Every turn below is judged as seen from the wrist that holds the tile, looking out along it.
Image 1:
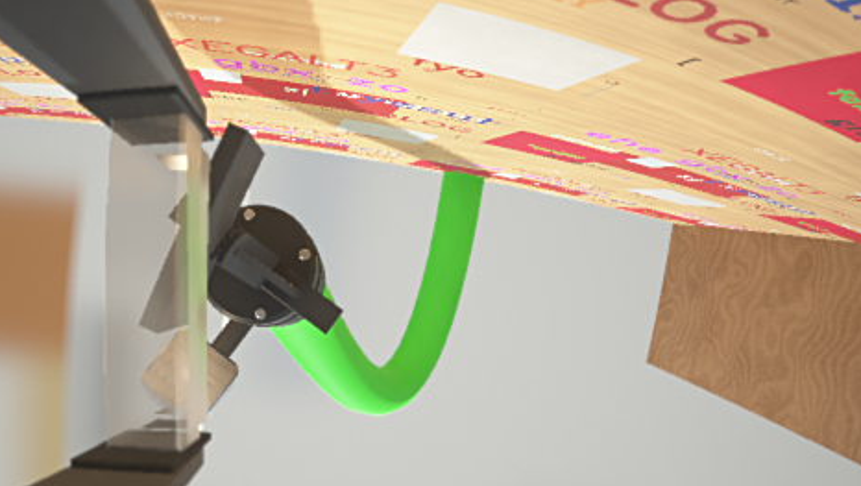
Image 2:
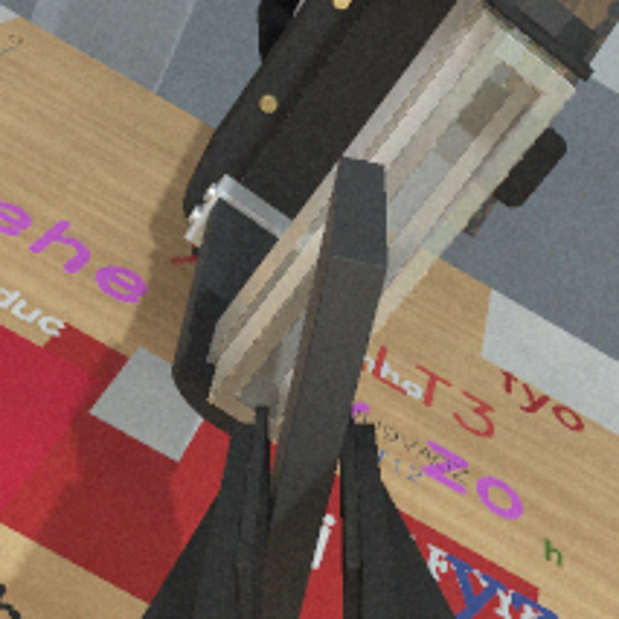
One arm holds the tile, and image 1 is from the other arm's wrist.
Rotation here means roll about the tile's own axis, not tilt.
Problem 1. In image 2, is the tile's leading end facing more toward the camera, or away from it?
away
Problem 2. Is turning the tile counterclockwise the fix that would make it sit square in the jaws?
yes
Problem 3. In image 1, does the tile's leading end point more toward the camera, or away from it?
toward
